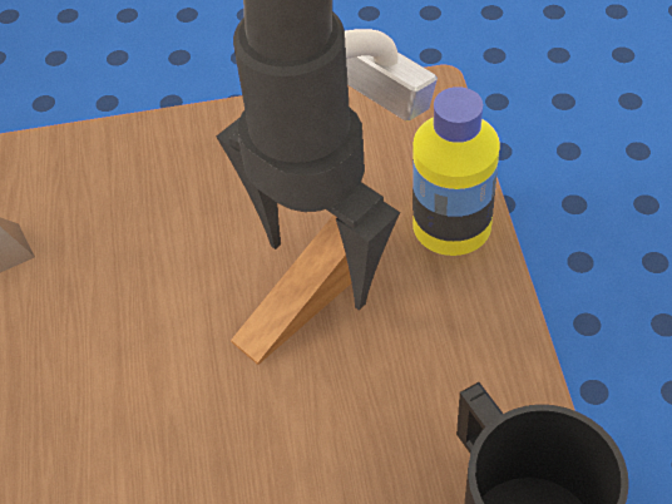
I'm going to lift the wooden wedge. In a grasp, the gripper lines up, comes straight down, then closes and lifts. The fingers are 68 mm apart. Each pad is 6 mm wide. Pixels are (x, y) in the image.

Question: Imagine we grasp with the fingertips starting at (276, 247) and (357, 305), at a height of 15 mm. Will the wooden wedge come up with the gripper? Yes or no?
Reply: Yes
